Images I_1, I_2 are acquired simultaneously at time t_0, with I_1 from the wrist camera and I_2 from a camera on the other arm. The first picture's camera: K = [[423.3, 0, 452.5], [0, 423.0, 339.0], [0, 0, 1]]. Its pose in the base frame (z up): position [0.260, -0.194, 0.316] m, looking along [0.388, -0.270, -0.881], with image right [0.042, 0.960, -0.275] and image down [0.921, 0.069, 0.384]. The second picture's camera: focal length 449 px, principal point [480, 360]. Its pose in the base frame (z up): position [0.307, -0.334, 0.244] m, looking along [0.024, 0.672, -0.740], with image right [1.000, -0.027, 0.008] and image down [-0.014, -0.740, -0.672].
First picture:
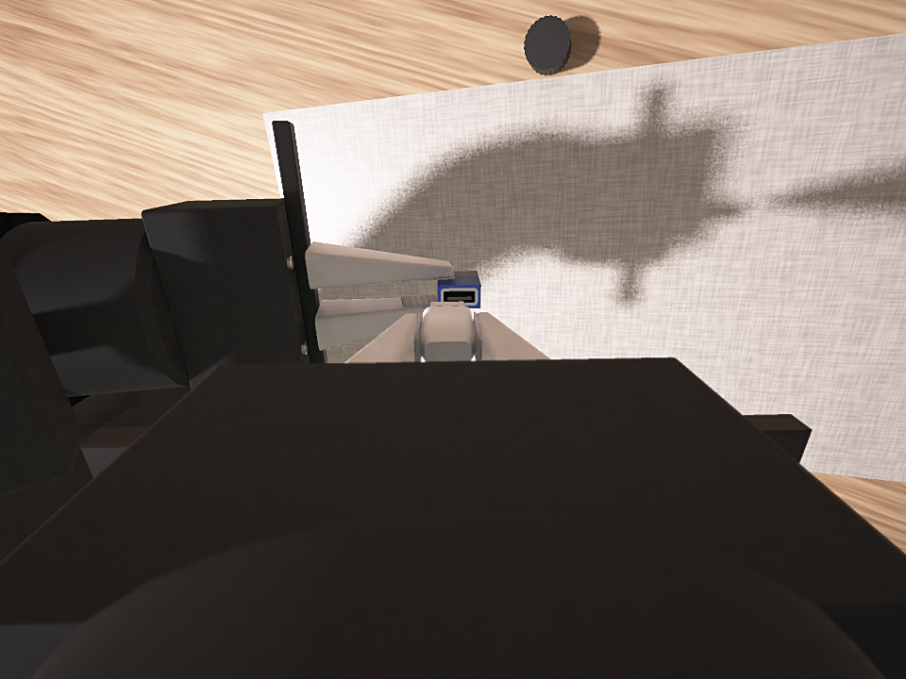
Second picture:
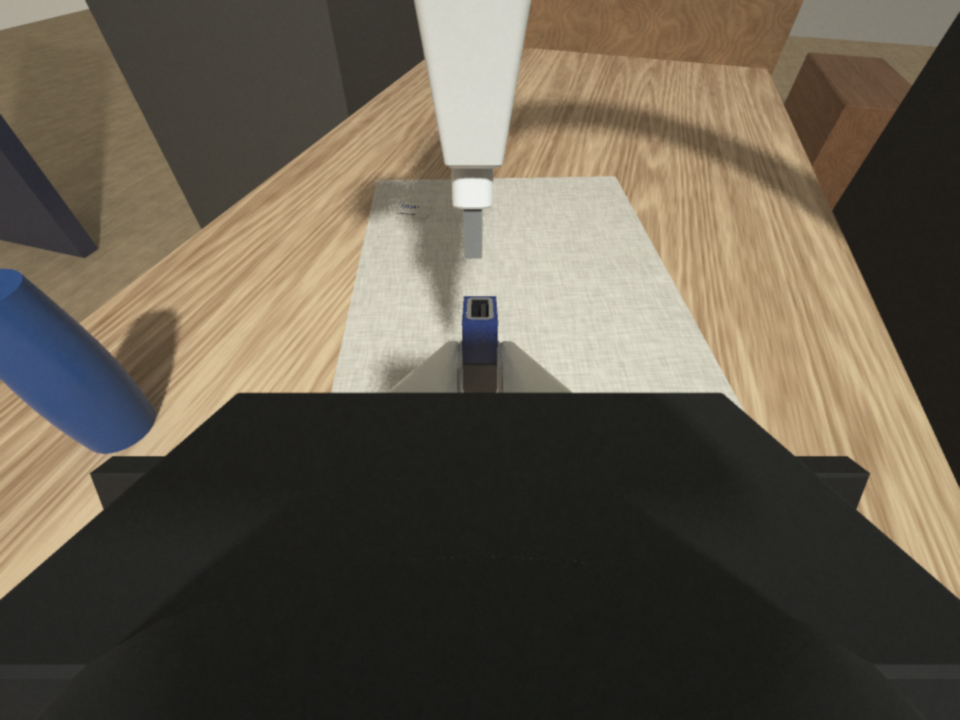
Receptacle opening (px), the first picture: [459, 297]
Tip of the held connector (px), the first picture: [447, 307]
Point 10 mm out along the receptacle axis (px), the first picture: [460, 304]
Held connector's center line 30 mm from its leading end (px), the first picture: [447, 340]
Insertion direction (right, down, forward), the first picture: [-0.02, -0.39, 0.92]
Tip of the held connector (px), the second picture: [473, 251]
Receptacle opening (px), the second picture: [480, 308]
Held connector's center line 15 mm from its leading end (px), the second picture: [473, 188]
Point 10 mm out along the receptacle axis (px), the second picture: [480, 274]
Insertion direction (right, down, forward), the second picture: [0.00, 0.86, 0.51]
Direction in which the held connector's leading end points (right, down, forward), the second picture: [0.00, 0.86, 0.51]
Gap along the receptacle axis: 18 mm
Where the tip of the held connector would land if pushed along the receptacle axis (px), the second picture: [473, 315]
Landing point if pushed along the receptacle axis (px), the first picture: [447, 293]

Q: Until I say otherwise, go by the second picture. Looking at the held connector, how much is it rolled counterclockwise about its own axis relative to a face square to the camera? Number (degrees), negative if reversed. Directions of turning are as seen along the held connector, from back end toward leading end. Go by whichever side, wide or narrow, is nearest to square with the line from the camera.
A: -1

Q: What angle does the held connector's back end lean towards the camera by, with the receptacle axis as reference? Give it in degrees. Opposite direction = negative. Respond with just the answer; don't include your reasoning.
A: 0

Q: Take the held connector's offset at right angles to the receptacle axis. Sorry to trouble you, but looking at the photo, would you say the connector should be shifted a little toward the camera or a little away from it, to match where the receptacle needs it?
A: away

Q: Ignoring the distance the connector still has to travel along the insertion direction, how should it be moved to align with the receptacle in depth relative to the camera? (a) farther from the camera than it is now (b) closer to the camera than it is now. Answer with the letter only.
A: a

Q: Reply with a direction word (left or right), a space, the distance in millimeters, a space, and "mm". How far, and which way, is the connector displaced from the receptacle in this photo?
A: left 2 mm

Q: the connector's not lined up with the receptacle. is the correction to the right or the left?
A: to the right

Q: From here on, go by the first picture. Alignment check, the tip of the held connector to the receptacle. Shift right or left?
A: Right

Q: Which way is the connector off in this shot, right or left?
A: It's off to the left.

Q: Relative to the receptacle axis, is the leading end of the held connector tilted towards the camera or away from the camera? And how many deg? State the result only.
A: 0 degrees
